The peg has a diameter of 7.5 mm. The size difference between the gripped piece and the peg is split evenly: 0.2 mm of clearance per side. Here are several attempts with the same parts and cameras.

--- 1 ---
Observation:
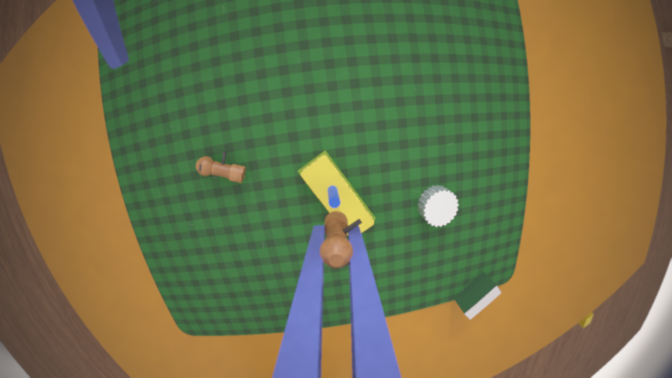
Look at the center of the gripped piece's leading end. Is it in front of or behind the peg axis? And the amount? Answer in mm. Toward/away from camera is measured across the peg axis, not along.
3.6 mm behind
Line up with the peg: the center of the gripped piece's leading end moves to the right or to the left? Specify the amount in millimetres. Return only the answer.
0.8 mm right
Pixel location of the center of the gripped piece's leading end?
(336, 221)
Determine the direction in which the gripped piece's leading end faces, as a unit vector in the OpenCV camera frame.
[0.00, -0.33, 0.94]
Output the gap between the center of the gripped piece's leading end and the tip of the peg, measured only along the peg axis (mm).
24.7

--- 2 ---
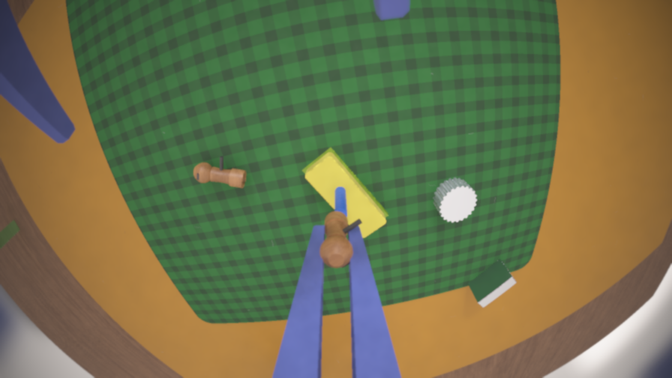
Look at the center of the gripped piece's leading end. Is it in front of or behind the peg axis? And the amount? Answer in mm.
1.3 mm in front
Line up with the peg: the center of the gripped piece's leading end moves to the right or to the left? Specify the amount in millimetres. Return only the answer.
2.7 mm right
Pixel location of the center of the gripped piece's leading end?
(336, 221)
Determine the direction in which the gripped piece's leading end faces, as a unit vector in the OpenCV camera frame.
[0.00, -0.33, 0.94]
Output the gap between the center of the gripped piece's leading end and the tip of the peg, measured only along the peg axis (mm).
9.6

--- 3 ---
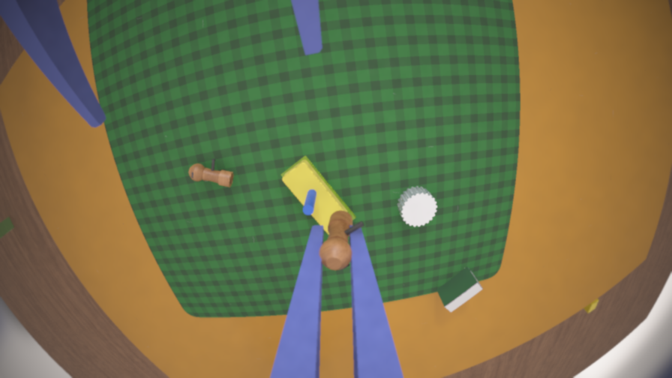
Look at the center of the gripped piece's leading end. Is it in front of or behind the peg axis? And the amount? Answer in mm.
12.9 mm in front
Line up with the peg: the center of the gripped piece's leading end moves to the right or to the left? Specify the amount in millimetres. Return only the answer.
20.9 mm left
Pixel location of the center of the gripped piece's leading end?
(341, 220)
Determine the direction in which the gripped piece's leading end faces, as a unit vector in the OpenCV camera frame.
[0.10, -0.39, 0.92]
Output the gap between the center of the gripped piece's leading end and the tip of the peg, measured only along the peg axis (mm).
37.8

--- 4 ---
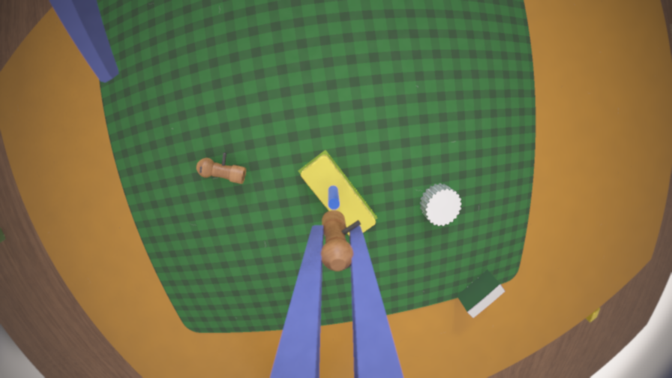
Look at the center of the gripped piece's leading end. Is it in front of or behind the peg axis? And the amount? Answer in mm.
1.5 mm behind
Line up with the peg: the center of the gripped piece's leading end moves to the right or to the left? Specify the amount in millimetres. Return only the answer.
0.7 mm right
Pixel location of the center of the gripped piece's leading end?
(333, 220)
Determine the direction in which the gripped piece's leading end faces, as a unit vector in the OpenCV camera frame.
[-0.06, -0.41, 0.91]
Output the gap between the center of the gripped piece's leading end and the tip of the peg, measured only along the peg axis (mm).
23.5

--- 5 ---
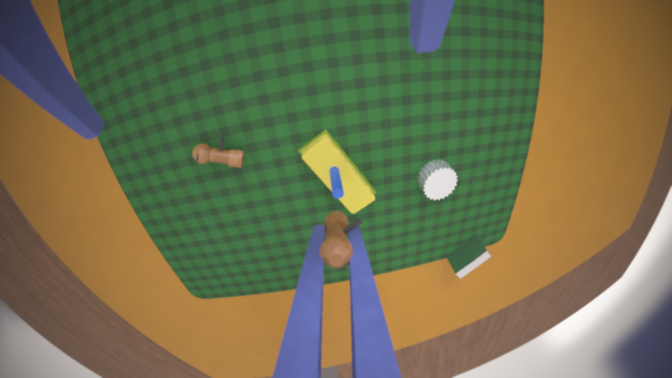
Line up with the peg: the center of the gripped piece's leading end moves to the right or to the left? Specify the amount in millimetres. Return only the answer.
3.8 mm right
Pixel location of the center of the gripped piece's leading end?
(336, 221)
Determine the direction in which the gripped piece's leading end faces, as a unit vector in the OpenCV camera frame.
[0.00, -0.33, 0.94]
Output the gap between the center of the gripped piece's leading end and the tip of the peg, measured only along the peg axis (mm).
29.3

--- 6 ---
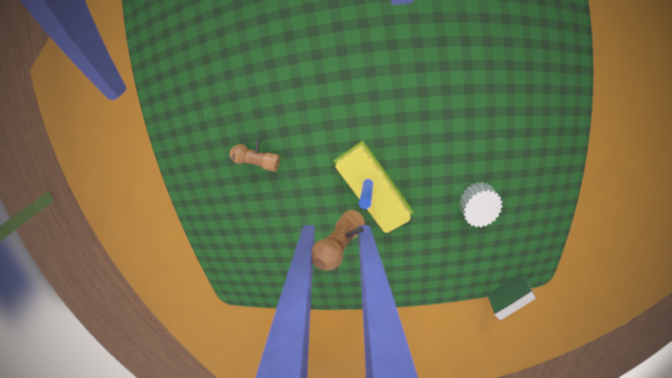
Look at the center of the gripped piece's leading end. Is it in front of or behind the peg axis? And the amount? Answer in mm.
2.0 mm behind
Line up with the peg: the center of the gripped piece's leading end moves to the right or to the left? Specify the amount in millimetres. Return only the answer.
4.7 mm right
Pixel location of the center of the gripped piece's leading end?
(353, 219)
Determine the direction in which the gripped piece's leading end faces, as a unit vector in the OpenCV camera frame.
[0.44, -0.44, 0.78]
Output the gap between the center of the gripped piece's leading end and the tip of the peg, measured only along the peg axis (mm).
18.9

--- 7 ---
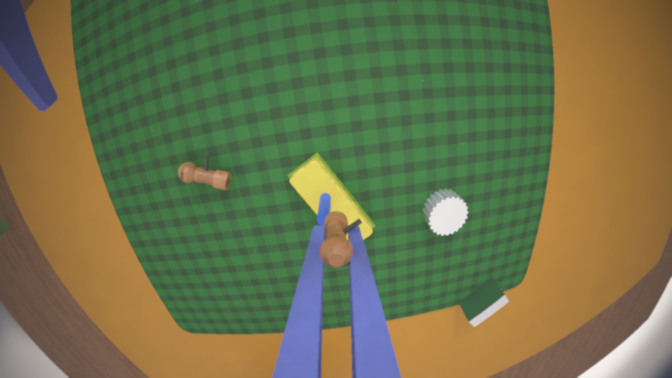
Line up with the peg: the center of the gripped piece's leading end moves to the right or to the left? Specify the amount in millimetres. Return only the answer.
7.3 mm left
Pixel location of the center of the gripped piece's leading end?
(336, 221)
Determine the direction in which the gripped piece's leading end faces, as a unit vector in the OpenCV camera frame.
[0.00, -0.33, 0.94]
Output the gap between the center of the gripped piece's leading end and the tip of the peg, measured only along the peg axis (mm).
2.2

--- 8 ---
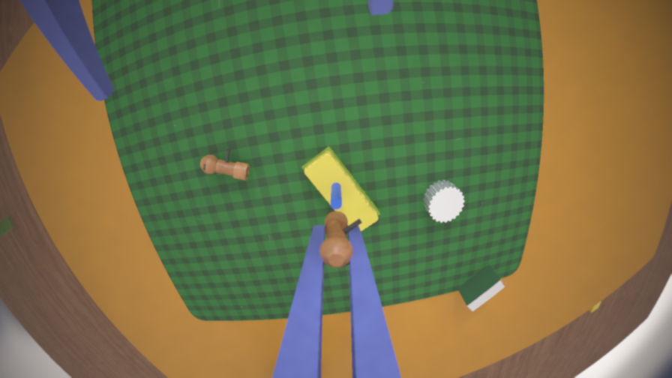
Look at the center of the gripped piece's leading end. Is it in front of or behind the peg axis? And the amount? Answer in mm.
0.0 mm
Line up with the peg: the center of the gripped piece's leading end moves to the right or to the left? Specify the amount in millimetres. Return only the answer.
0.0 mm
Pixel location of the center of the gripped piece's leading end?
(336, 221)
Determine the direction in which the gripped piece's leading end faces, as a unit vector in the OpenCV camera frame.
[0.00, -0.33, 0.94]
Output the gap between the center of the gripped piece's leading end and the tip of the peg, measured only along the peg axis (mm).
25.0
